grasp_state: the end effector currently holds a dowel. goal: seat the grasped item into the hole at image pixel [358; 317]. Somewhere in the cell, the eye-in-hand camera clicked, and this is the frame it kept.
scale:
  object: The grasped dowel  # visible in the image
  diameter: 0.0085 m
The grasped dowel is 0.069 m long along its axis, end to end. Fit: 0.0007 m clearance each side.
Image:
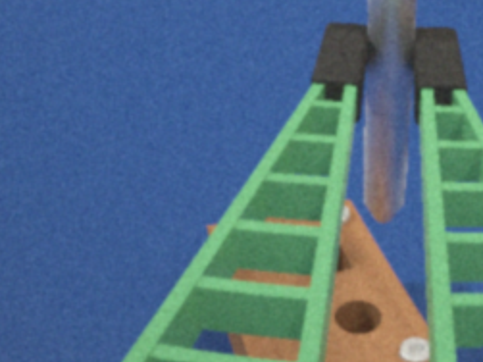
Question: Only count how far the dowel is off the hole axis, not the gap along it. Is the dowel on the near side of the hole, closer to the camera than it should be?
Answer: No

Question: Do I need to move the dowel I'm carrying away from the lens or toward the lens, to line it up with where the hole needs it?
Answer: I need to move it toward the lens.

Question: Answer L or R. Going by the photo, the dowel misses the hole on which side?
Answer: R

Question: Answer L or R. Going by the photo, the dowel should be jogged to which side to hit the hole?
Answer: L
